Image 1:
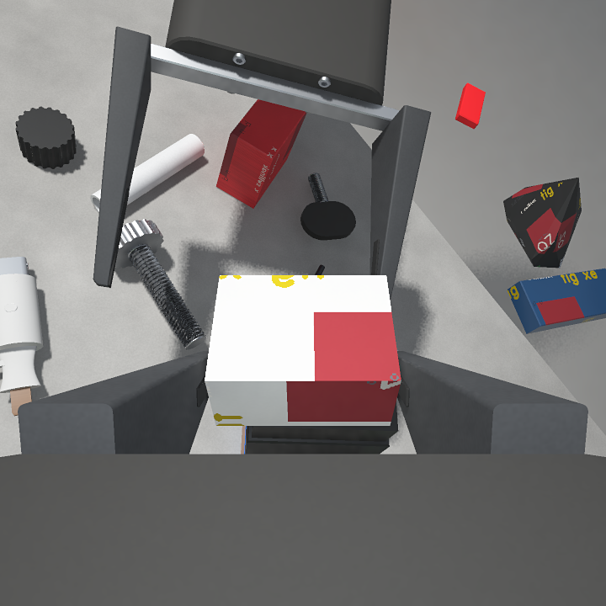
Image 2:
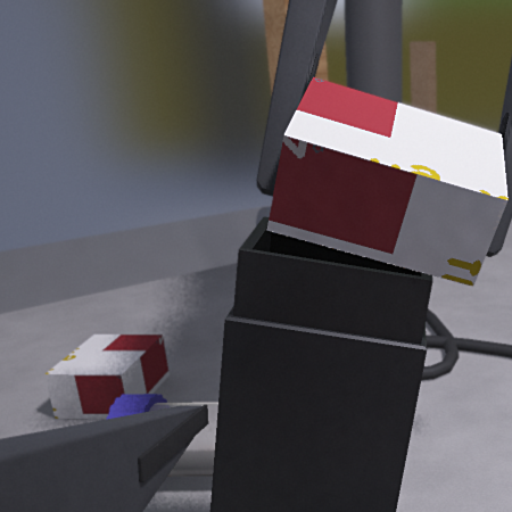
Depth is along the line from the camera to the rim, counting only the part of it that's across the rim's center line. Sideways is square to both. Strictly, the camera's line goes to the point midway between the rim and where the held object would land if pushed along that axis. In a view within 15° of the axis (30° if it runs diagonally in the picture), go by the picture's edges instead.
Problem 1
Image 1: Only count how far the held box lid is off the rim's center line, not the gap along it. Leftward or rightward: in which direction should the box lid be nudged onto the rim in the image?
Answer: Rightward
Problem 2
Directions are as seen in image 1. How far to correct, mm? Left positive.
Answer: -6.9 mm
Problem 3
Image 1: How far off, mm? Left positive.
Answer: 6.9 mm
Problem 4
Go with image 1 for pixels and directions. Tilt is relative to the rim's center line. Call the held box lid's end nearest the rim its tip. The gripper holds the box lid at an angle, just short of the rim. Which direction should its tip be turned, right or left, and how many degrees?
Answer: Left, 12 degrees
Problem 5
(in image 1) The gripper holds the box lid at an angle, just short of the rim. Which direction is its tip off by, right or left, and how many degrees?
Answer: Right, 12 degrees
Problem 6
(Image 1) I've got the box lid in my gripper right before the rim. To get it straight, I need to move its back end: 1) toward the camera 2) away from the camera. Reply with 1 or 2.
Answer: 1
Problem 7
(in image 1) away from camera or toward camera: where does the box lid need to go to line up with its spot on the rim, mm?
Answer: away from camera, 3.9 mm
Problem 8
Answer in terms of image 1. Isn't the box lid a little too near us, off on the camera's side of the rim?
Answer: Yes
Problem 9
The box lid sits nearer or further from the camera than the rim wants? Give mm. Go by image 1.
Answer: Nearer, 3.9 mm.
